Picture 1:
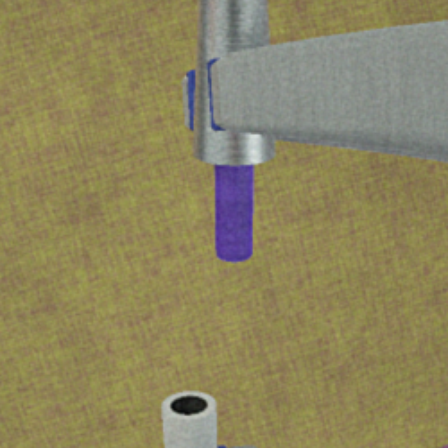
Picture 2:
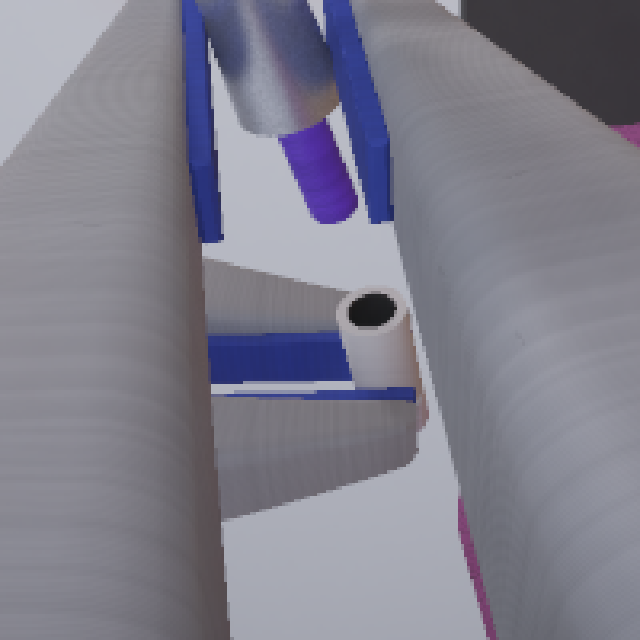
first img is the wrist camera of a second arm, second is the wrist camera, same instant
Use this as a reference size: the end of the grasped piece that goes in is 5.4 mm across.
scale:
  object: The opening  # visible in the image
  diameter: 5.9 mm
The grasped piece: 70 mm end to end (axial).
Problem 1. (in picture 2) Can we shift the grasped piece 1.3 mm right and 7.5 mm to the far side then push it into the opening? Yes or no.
No. Swing the grasped piece's tail end 7° right, pivoting on its leading end. Then make that move, and slide it straight in.
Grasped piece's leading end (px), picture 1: (233, 254)
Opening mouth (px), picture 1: (188, 405)
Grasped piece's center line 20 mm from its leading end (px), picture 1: (233, 119)
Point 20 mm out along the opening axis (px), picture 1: (183, 289)
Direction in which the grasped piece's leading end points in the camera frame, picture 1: [0.02, 0.88, 0.47]
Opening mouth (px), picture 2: (371, 310)
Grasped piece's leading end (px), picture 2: (335, 207)
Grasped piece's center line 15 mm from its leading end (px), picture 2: (291, 101)
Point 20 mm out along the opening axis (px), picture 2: (344, 195)
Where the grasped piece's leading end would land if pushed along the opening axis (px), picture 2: (371, 355)
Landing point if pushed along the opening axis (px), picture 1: (236, 402)
